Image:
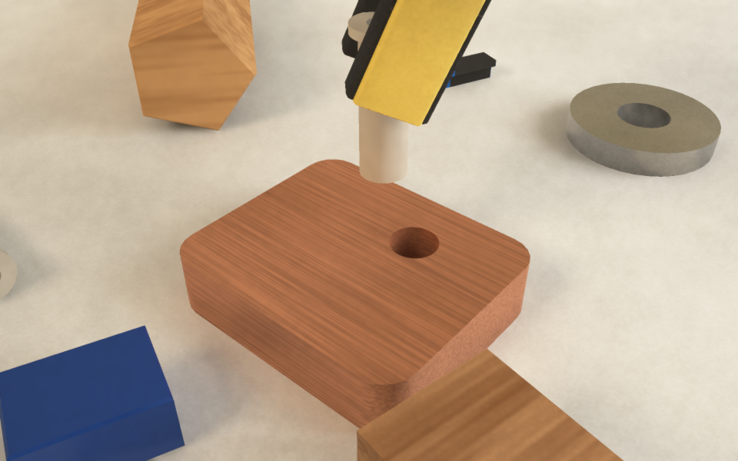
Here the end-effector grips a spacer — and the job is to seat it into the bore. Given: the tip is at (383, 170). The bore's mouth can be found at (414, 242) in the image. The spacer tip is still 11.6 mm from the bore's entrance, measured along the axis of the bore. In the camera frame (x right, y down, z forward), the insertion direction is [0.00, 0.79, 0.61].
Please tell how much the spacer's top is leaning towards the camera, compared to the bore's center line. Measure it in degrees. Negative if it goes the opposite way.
-2

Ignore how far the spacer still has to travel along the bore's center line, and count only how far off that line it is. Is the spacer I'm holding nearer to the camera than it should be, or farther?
It's farther than it should be.

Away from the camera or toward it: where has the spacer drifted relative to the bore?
Away from it

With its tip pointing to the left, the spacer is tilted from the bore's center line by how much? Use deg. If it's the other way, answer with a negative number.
-1

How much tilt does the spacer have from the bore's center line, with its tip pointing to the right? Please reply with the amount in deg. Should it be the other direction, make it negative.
1

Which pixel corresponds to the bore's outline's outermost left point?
(388, 241)

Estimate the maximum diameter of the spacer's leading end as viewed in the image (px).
48 px

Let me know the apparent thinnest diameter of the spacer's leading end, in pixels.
24 px

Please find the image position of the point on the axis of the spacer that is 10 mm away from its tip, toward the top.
(383, 130)

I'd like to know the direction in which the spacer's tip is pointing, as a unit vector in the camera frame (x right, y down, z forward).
[0.00, 0.82, 0.58]

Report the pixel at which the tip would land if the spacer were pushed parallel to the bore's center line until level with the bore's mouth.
(382, 213)

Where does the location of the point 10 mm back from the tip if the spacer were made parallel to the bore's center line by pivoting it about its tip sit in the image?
(384, 131)

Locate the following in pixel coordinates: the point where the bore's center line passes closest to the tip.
(416, 198)
